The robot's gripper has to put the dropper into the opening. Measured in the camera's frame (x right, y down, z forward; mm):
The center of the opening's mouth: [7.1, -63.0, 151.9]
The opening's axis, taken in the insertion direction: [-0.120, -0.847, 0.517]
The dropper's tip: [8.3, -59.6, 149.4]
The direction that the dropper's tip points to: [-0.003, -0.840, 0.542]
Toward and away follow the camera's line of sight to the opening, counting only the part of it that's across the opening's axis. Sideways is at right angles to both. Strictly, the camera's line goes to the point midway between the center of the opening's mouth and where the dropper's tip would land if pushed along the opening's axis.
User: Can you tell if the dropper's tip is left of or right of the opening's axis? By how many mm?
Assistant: Right, 0.8 mm
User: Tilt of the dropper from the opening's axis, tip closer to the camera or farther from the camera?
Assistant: Farther
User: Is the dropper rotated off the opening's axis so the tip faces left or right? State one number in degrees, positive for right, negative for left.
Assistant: 6
